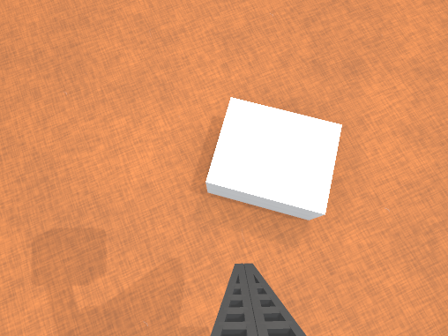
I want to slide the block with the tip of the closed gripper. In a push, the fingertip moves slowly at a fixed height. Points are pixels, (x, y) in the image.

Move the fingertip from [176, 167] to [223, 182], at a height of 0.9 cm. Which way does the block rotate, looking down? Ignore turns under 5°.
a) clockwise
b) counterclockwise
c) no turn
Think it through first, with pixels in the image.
In the image, it goes mostly right.
The center of mass is at [271, 160].
The push's line passes below the center of mass.
Pushing right, below the center of mass, turns it counterclockwise.
Answer: b
